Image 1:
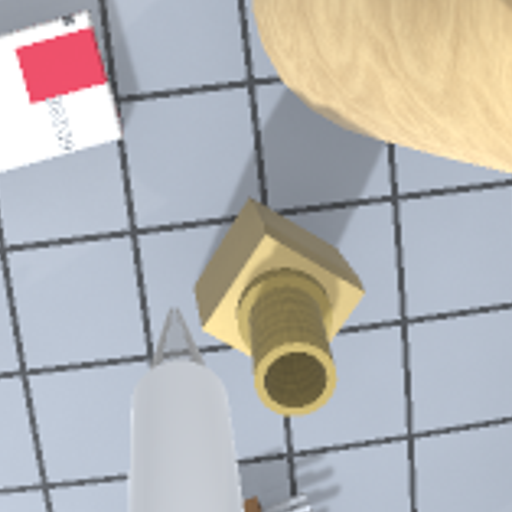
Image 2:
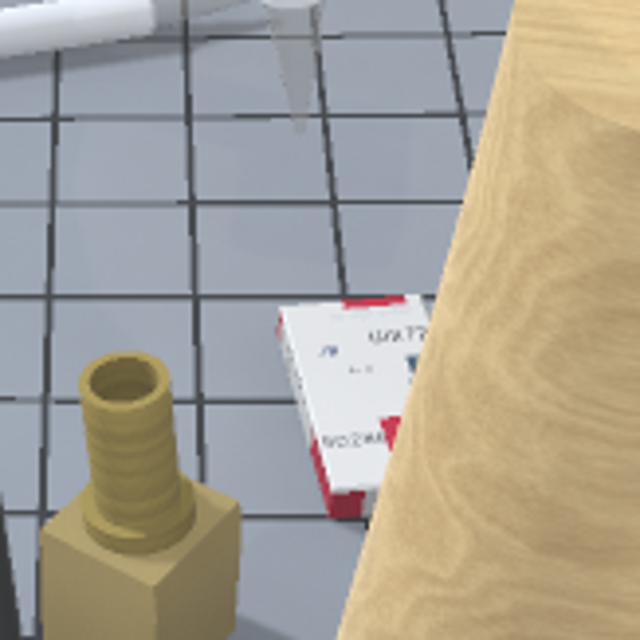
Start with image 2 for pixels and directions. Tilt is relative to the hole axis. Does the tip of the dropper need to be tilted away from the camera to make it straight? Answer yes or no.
no
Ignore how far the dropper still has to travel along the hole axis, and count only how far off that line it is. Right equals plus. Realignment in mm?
-27.4 mm
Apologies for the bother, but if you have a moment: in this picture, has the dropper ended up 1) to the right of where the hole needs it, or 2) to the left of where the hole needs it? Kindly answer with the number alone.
1
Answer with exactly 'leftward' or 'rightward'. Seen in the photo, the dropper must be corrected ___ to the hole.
leftward
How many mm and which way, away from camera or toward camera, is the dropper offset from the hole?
15.2 mm away from the camera.
